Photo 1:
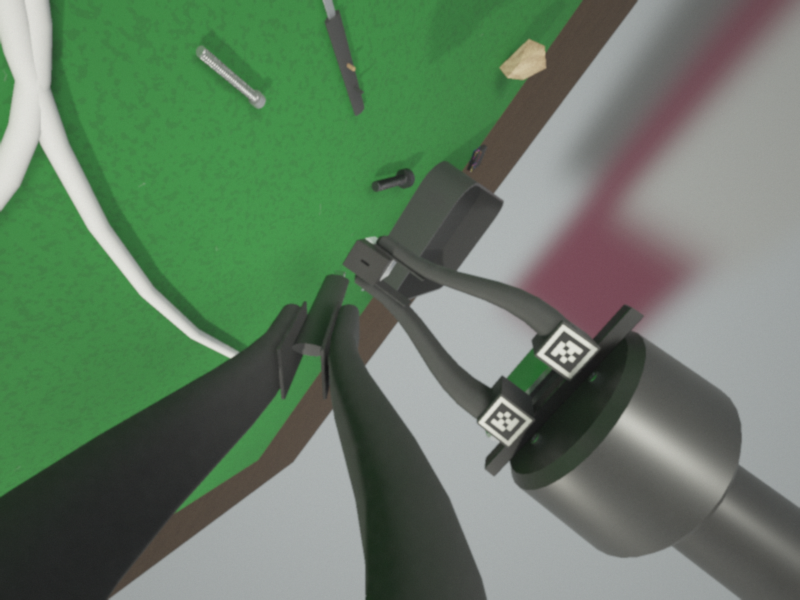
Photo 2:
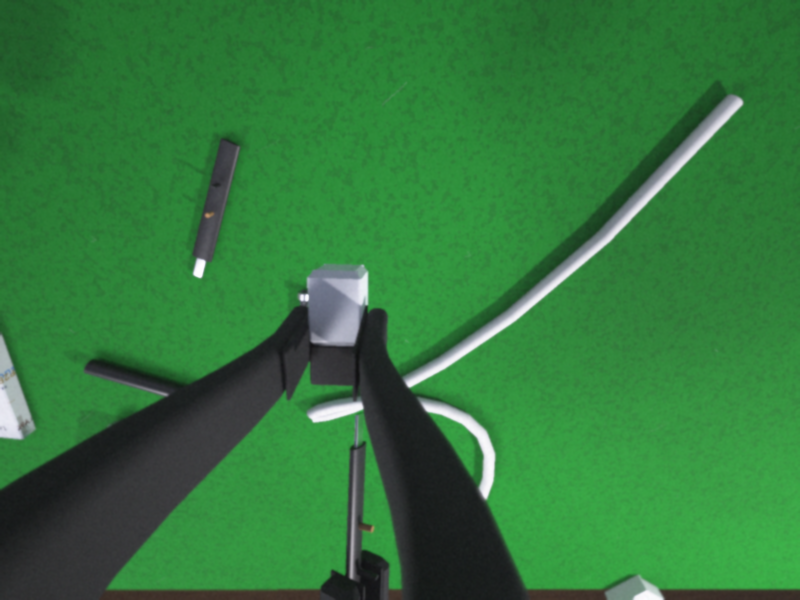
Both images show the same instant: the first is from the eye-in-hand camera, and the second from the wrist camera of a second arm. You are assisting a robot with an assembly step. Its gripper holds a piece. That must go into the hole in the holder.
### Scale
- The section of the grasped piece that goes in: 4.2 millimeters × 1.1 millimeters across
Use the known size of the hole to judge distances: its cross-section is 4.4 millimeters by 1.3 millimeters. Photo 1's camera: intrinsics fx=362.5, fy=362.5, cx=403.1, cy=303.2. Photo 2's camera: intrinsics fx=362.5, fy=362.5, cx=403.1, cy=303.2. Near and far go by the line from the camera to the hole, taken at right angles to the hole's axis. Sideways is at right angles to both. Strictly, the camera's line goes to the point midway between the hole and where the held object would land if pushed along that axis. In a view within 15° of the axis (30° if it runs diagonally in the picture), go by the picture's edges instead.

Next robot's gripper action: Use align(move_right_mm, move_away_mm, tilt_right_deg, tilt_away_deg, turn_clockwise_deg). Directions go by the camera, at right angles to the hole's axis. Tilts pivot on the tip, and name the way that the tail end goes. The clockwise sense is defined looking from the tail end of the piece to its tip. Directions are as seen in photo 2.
align(-5.4, -3.2, 2, 15, 21)
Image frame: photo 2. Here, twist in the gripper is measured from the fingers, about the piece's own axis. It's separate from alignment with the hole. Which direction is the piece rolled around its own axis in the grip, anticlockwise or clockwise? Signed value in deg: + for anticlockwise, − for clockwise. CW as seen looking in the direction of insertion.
-11
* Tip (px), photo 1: x=340, y=271
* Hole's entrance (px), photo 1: x=365, y=262
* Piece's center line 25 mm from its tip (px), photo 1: x=331, y=293
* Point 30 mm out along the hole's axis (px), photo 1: x=341, y=272
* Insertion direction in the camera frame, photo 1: [0.17, -0.22, 0.96]
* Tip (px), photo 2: x=359, y=413
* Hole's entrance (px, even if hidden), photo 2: x=340, y=373
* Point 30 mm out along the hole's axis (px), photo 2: x=341, y=466
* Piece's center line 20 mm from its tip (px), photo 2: x=356, y=481
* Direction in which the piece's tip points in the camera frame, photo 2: [0.03, -1.00, 0.05]
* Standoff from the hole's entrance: 14.5 mm
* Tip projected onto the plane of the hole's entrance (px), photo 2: x=359, y=368
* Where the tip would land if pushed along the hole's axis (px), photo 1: x=351, y=267
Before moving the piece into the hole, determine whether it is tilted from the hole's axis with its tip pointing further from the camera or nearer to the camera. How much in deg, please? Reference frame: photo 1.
9° further
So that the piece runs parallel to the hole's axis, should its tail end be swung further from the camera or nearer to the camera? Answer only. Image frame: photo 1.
Further
